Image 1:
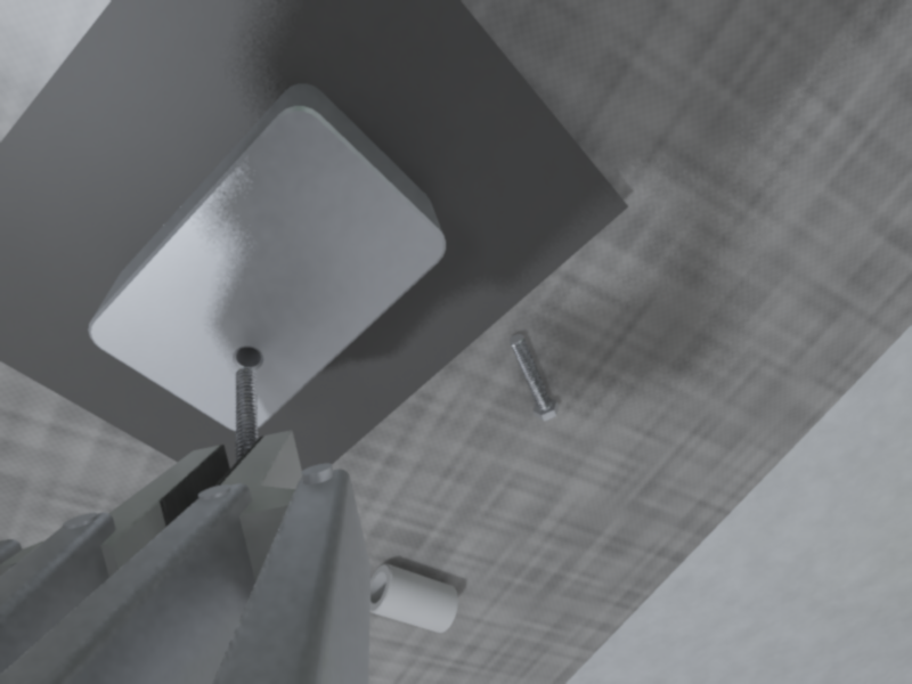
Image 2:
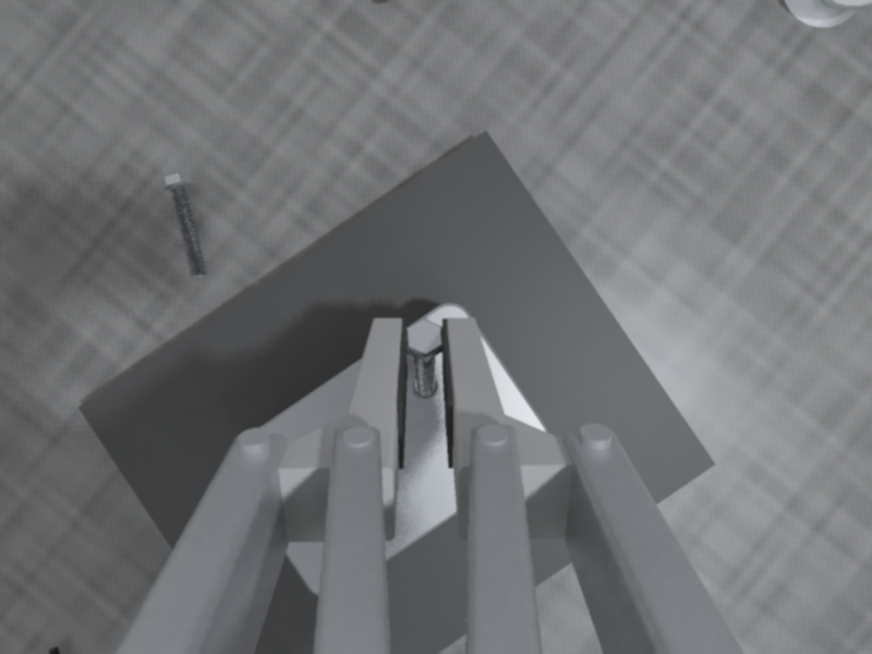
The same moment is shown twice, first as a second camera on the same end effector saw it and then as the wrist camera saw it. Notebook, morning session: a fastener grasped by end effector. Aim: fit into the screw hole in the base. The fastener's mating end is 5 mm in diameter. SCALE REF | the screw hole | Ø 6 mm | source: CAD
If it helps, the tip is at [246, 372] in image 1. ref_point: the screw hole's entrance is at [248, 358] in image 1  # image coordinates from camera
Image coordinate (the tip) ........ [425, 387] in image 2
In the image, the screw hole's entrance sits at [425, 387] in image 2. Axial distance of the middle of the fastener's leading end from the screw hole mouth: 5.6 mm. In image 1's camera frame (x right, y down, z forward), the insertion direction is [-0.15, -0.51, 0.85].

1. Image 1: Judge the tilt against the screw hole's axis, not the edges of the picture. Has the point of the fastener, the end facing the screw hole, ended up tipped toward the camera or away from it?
Toward the camera
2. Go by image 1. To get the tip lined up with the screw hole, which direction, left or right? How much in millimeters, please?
0 mm
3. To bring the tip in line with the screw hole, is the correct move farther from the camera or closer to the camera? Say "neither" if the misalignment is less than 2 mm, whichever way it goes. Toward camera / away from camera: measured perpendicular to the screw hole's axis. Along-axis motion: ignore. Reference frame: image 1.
neither
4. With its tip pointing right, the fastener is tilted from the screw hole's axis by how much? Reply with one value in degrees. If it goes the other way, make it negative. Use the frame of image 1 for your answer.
-9
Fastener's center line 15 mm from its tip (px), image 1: [246, 426]
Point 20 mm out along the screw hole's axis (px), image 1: [239, 406]
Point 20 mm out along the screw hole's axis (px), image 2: [423, 393]
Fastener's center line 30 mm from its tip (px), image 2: [424, 343]
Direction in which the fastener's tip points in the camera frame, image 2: [0.00, 0.41, 0.91]
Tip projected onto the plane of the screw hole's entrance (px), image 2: [425, 386]
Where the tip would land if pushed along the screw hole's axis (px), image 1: [248, 359]
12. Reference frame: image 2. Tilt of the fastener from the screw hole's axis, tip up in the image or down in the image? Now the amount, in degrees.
Down, 23°
